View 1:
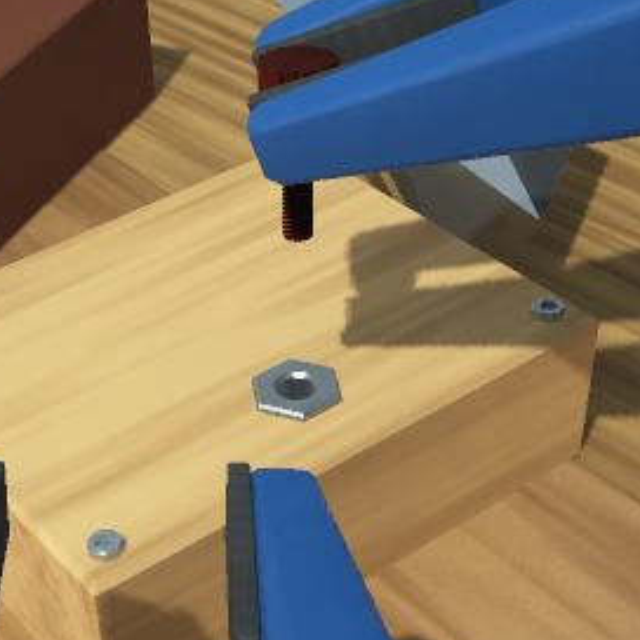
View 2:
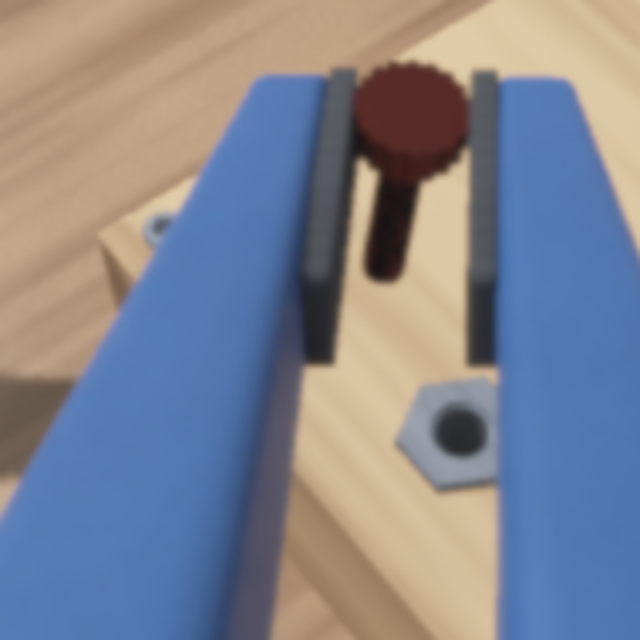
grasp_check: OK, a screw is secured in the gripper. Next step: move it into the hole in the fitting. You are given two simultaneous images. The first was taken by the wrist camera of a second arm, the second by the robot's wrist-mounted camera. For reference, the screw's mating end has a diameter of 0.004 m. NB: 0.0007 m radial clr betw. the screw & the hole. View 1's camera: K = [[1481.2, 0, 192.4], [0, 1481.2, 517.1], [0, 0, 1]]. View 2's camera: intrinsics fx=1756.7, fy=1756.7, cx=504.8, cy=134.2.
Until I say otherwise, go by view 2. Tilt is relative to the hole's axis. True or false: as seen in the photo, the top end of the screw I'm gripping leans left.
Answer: False
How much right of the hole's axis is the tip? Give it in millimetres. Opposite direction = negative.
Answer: -7.6
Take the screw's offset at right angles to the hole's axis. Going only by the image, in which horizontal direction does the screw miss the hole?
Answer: Leftward
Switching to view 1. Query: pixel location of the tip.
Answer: [297, 235]
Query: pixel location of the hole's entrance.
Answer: [296, 385]
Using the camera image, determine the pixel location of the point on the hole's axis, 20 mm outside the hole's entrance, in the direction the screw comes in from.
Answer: [294, 268]
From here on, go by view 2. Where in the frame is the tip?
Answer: [382, 267]
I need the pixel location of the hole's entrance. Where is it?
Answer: [462, 429]
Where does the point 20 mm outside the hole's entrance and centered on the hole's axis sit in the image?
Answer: [466, 322]
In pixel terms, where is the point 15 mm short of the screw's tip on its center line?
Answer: [402, 165]
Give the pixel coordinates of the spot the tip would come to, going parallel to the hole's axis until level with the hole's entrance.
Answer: [387, 435]
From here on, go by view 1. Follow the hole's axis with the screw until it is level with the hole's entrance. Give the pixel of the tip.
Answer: [301, 418]
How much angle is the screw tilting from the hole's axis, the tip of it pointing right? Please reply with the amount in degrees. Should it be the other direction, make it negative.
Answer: -1
